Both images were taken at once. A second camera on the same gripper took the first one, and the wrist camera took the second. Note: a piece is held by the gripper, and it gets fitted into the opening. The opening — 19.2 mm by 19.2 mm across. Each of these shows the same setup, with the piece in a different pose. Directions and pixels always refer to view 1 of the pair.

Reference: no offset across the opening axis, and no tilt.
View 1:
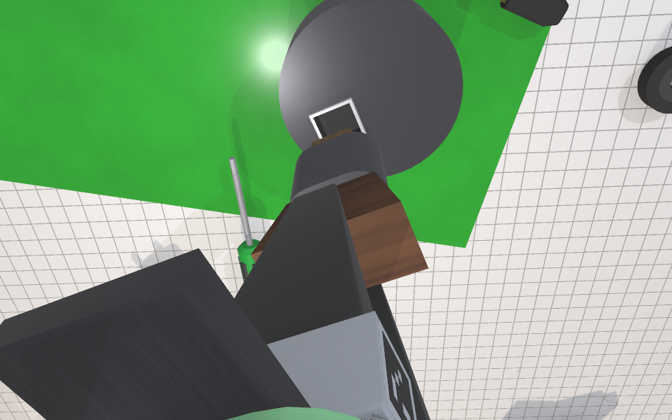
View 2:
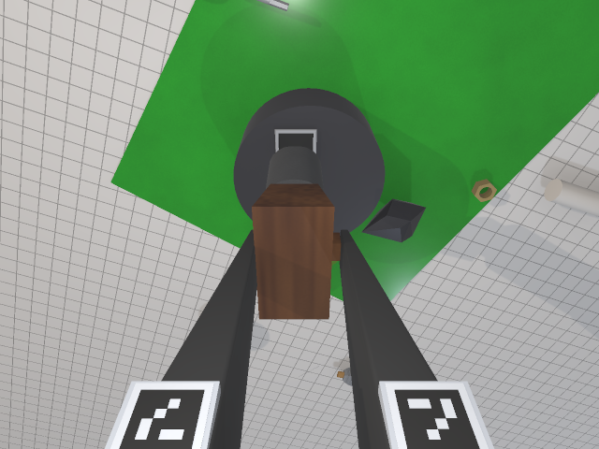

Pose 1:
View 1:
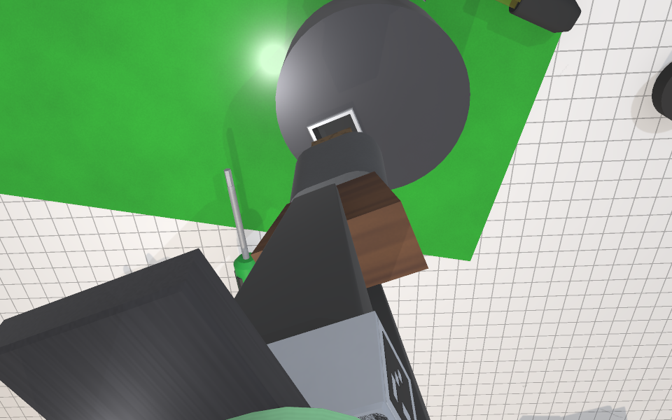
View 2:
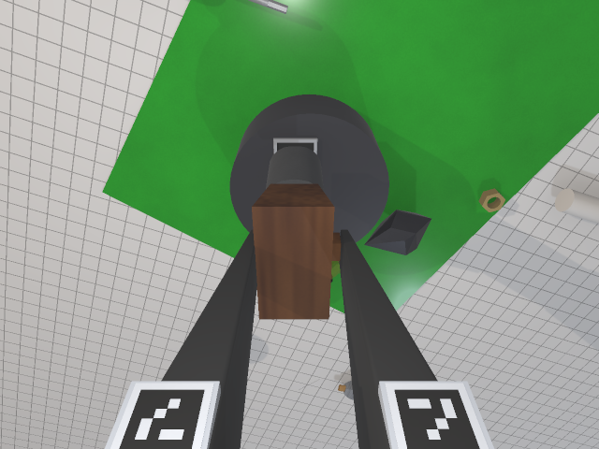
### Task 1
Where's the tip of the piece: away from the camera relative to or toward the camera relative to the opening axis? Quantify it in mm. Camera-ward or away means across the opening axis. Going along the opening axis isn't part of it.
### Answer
0 mm
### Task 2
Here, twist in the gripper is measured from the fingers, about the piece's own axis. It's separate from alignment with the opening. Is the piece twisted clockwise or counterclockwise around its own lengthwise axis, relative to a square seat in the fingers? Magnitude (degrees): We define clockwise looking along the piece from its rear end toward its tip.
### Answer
0°
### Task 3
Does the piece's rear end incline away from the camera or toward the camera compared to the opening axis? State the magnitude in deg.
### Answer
0°
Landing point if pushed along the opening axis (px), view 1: (338, 139)
